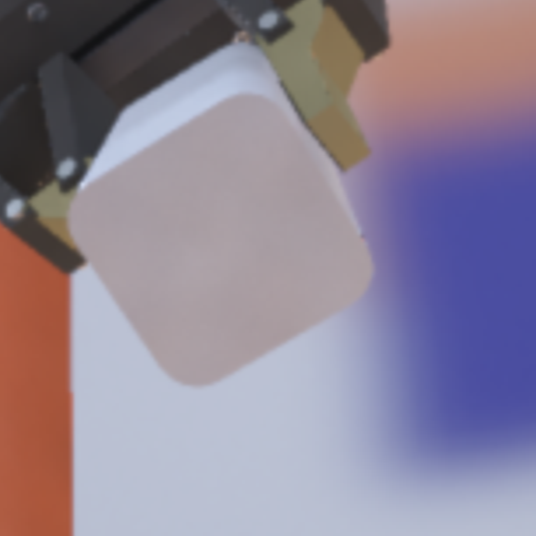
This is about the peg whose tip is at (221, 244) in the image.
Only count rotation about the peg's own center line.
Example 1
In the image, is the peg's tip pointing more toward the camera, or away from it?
toward
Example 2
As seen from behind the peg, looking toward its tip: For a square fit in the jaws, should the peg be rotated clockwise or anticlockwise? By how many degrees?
clockwise, 4°
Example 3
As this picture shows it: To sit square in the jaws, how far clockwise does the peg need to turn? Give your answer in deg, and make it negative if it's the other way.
-4
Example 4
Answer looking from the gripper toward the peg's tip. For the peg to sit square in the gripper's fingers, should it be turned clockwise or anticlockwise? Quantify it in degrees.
clockwise, 4°
